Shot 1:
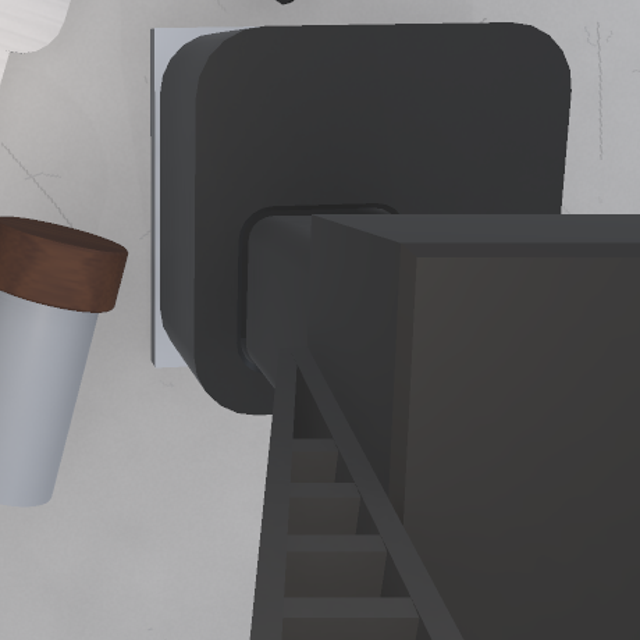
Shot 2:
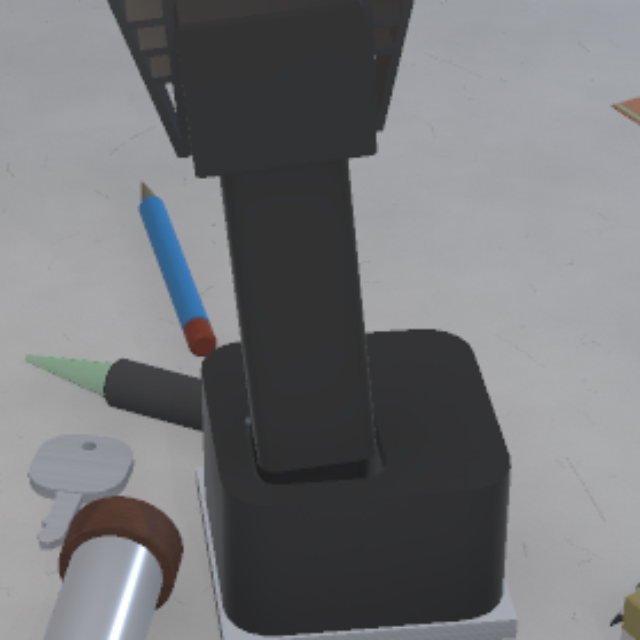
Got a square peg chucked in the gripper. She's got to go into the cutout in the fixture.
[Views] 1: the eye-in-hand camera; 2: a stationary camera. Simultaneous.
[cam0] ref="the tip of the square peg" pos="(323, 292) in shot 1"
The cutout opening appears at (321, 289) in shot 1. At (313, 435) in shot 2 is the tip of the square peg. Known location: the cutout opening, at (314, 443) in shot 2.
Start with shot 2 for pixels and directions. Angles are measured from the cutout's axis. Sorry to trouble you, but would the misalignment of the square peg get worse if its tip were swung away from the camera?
No
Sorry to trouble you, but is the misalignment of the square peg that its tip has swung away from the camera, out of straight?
No
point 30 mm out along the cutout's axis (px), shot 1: (378, 327)
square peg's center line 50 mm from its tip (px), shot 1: (402, 341)
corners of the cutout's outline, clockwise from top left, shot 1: (244, 212), (403, 207), (395, 363), (241, 370)
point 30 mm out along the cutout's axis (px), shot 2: (314, 338)
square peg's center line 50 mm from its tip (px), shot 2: (292, 251)
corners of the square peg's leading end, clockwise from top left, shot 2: (250, 414), (363, 398), (379, 457), (260, 474)
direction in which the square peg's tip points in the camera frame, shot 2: [0.09, 0.84, 0.54]
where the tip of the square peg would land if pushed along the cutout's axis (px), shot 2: (313, 443)
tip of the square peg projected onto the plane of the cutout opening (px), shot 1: (319, 289)
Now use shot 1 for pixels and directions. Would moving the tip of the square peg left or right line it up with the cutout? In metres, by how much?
right, 0.0003 m
